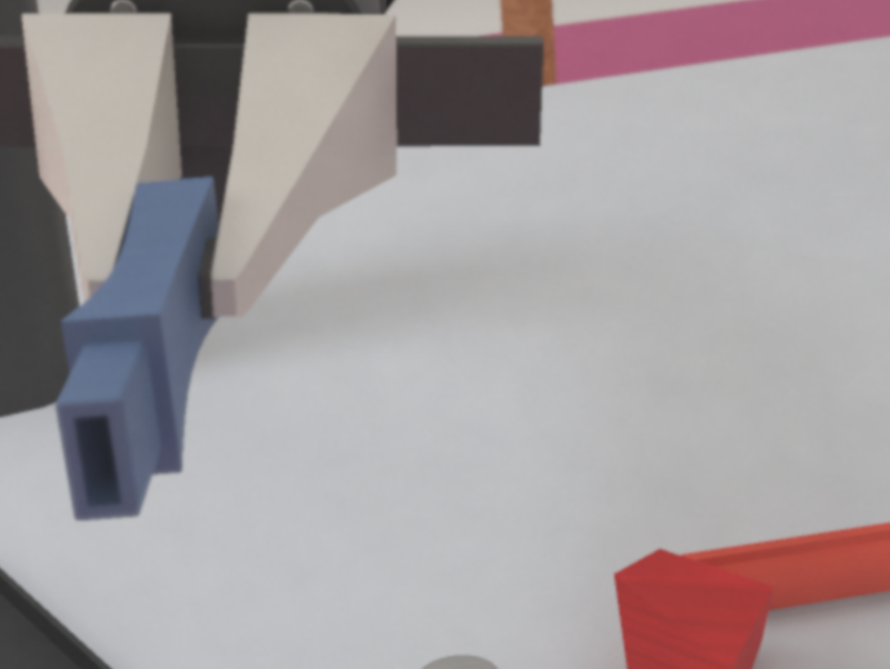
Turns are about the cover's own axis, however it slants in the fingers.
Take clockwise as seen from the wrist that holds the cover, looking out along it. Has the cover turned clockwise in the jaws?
yes
